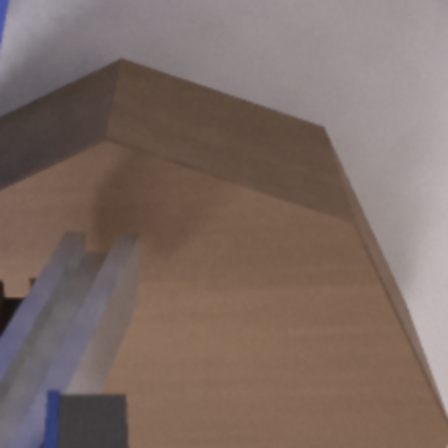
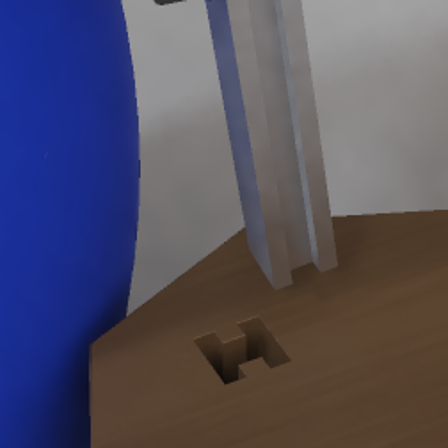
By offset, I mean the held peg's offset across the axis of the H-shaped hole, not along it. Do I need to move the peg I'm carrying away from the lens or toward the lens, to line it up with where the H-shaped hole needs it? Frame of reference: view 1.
I need to move it away from the lens.
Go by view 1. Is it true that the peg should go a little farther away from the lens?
Yes
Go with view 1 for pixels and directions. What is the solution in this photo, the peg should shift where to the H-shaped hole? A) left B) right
A
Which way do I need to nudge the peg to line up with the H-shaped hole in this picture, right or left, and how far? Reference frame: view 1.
Left, 10 mm
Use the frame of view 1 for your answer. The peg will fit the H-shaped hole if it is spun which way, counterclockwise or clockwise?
counterclockwise
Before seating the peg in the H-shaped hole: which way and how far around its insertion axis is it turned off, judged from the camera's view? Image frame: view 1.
clockwise 4°
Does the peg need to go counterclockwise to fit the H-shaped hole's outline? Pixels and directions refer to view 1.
Yes
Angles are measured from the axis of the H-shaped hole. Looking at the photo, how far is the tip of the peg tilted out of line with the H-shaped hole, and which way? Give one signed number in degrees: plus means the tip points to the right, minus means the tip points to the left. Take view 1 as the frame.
7°
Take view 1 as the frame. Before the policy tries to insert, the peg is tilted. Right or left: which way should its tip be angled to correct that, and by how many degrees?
Left, 7 degrees
